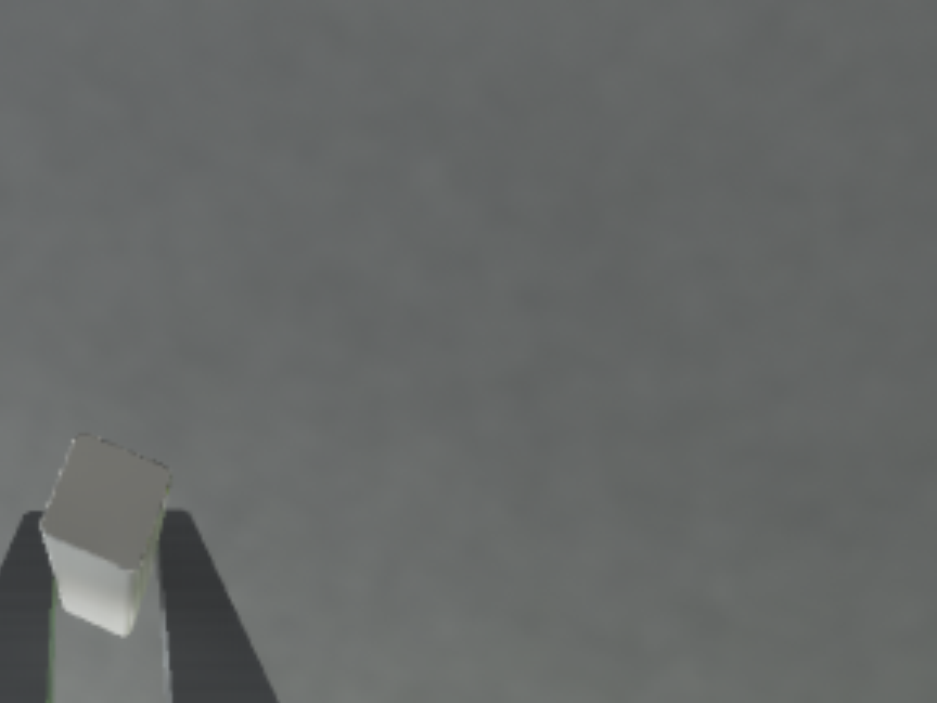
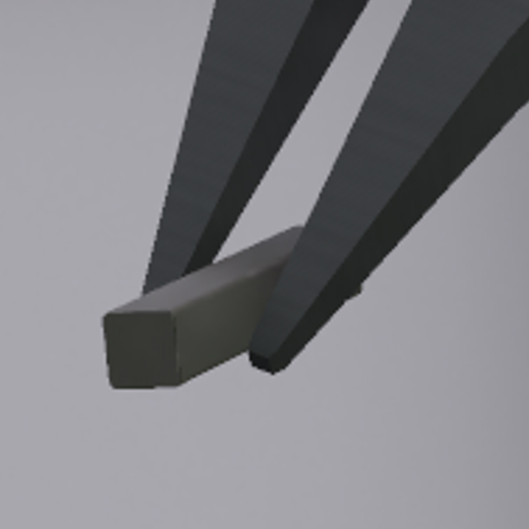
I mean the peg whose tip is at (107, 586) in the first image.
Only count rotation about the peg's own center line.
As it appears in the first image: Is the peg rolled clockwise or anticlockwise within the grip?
Clockwise
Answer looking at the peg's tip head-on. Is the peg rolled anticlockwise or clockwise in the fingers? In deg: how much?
23° anticlockwise
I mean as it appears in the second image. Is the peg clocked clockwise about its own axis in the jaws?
No
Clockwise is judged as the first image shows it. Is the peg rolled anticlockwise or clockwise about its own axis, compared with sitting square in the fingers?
Clockwise
